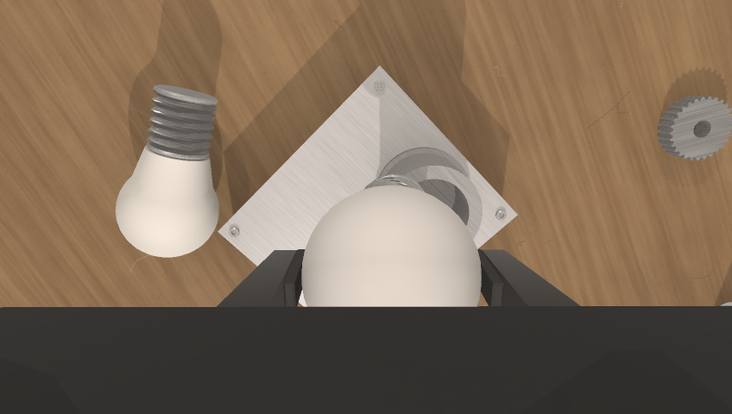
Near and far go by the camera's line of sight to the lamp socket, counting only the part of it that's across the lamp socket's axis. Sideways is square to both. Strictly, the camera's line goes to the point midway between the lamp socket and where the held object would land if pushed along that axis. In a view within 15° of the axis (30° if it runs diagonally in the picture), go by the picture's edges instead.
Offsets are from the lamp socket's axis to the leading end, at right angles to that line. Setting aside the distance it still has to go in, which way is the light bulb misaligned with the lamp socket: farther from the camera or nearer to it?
Nearer

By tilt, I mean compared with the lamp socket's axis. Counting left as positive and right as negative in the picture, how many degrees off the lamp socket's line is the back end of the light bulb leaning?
4°

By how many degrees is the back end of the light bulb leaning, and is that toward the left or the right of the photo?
4°, toward the left.

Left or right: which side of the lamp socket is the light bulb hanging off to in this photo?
left
